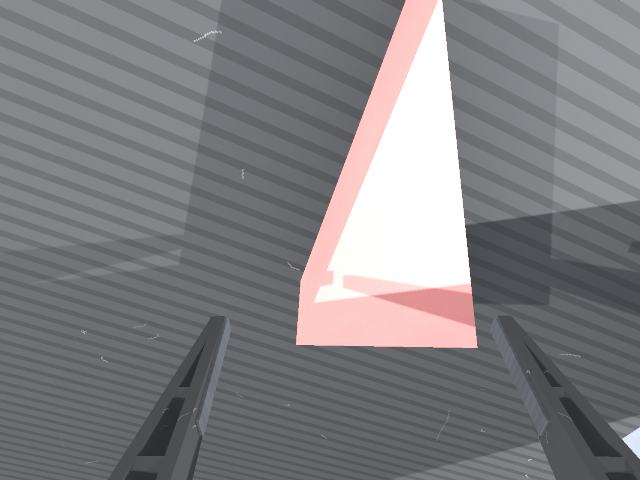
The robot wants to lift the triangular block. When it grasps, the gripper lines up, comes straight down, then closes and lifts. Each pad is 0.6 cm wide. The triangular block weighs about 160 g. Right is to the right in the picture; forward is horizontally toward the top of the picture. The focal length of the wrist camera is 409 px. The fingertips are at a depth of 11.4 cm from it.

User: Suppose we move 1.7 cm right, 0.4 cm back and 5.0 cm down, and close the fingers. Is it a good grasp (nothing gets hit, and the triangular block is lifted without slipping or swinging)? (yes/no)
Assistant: yes

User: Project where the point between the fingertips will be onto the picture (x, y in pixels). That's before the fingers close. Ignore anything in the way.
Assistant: [393, 238]
